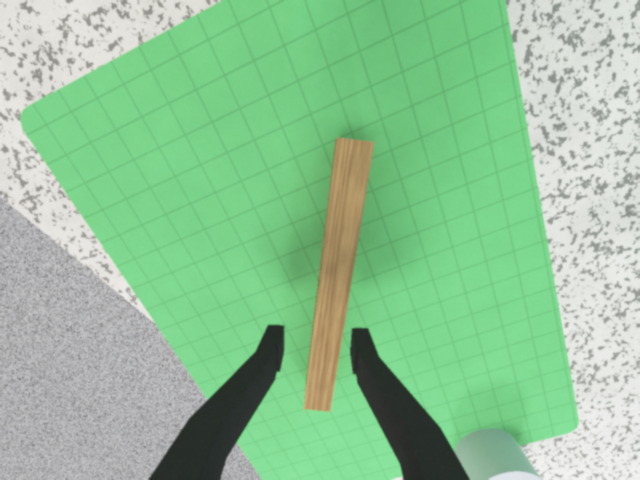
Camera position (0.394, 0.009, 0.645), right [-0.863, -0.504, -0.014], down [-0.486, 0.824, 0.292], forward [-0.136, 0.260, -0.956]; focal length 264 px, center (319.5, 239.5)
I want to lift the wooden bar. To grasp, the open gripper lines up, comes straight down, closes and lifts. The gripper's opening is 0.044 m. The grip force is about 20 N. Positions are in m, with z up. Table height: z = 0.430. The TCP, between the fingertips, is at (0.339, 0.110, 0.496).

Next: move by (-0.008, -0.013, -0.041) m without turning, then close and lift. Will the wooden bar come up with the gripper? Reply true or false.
true

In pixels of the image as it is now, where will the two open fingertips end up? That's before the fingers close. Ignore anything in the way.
(307, 297) and (362, 299)

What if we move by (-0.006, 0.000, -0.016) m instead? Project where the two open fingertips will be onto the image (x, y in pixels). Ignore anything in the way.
(294, 327) and (355, 329)

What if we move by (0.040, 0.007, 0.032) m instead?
(205, 353) and (286, 356)

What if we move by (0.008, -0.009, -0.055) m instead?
(290, 284) and (341, 285)

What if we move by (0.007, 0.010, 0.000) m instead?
(268, 343) and (333, 345)

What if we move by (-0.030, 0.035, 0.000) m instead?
(298, 390) and (360, 393)

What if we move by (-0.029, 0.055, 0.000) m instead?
(283, 408) and (343, 411)

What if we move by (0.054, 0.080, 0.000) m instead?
(165, 385) and (227, 388)

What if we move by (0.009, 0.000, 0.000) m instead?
(272, 331) and (339, 334)
